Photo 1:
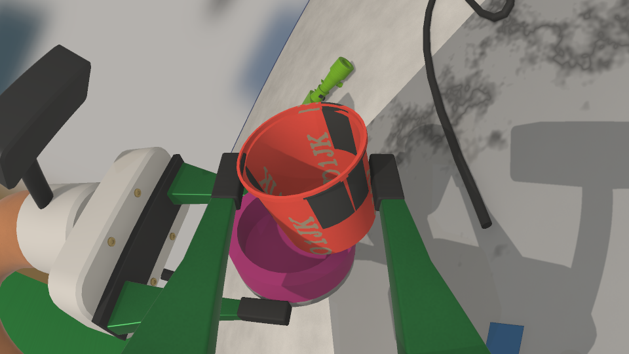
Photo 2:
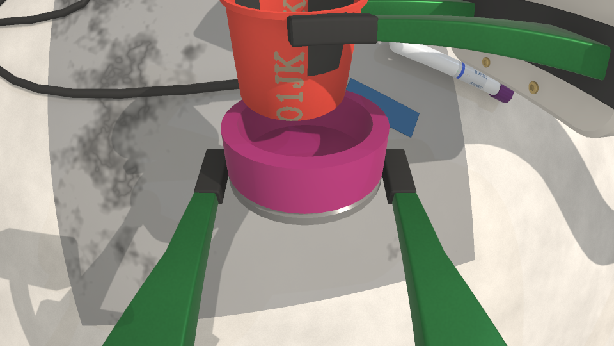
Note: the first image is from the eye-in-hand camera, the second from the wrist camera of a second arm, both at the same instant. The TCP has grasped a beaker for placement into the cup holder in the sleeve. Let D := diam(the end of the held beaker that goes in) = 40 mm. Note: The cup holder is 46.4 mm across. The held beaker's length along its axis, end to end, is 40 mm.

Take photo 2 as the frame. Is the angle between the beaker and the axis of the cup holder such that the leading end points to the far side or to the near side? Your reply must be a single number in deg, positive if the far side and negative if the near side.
13

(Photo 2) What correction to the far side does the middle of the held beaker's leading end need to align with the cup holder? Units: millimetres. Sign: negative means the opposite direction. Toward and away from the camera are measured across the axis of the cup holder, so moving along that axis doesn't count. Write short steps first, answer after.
Photo 2: leading end at (292, 85), cup holder at (305, 117)
Photo 1: leading end at (329, 213), cup holder at (289, 225)
Let g be the gap along the axis, d the offset away from photo 2's camera, and s the offset to the right in photo 2
s ≈ -4.3 mm
In photo 2 it looks 12.2 mm out along the axis: 0.88 g + 0.48 d + 0.01 s = 12.2
In photo 1 it looks 17.5 mm across the axis (right is positive): 0.94 d - 0.33 s = 17.5
Solving: g = 4.6 mm, d = 17.1 mm
Final answer: -17.1

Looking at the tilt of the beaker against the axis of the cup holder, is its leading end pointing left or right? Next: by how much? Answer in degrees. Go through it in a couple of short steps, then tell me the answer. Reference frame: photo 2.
Leading end at (292, 85)
30 mm back along its center line: (293, 13)
If it were straight, that would be at (291, 7)
The difference has a component of 2.5 px right
At about 2.99 px/mm, that's 2.5 / 2.99 = 0.8 mm
Its rear end leans asin(0.8 / 30) = 2° that way, so its leading end points left
Final answer: 2° left
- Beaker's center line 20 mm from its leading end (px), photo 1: (315, 182)
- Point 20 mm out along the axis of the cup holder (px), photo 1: (283, 195)
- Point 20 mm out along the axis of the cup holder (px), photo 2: (304, 62)
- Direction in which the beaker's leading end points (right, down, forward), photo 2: [-0.03, 0.63, 0.77]
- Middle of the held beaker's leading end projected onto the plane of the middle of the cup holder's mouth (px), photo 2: (292, 96)
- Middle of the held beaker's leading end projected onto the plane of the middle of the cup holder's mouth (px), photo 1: (329, 219)
